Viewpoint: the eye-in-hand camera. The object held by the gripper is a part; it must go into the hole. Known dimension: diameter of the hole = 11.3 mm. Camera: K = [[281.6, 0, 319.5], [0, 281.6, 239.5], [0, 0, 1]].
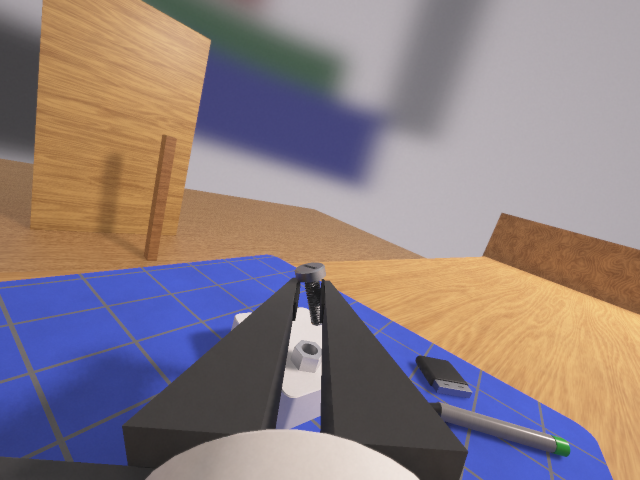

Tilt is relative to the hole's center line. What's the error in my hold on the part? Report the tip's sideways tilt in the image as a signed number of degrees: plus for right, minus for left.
25°
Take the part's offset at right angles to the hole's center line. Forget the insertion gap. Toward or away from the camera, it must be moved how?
Toward the camera
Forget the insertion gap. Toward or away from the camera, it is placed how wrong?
Too far away from the camera
